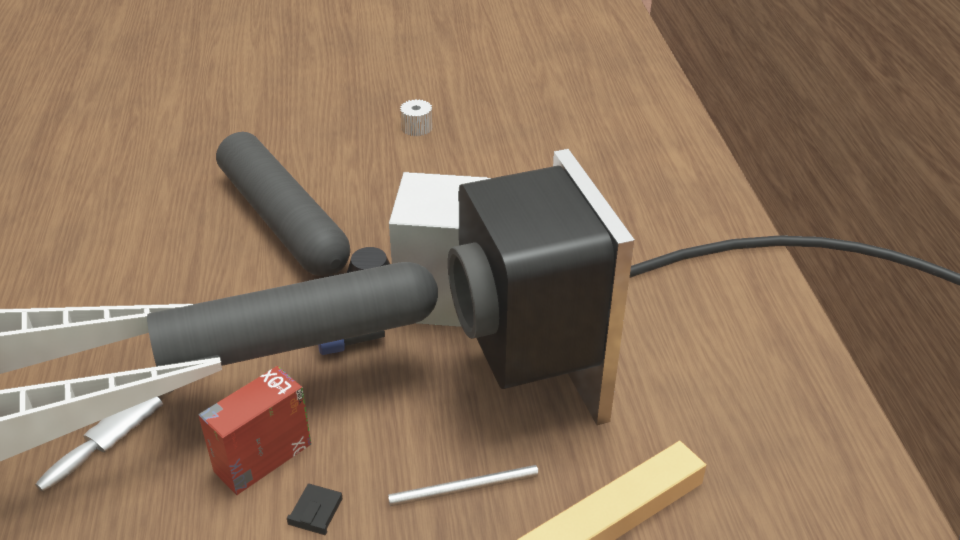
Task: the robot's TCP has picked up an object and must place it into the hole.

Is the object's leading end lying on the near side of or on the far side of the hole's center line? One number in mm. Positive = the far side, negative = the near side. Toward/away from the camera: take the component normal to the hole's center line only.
+40.5
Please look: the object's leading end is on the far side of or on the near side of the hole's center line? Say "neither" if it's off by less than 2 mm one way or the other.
Far side
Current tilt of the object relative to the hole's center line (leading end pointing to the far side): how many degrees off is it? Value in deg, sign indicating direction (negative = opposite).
0
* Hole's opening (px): (461, 293)
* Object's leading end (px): (436, 286)
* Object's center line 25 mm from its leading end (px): (387, 297)
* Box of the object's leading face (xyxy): [434, 280, 438, 293]
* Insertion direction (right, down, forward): [0.95, -0.20, 0.24]
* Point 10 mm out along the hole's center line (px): (439, 297)
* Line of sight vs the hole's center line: 77 degrees
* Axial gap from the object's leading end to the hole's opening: 2.3 mm
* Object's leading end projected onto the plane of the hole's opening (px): (440, 285)
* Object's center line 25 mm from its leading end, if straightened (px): (387, 297)
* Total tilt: 0 degrees
